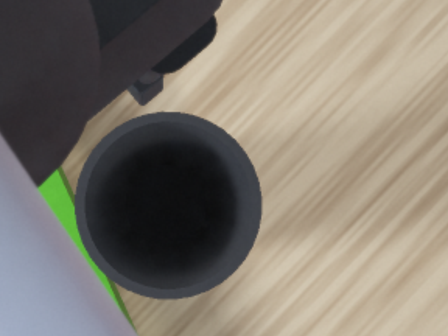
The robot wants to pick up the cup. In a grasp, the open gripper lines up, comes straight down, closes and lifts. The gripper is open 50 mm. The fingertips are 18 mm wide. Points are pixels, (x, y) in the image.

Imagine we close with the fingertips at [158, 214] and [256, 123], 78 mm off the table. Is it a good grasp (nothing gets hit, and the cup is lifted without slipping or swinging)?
Yes.
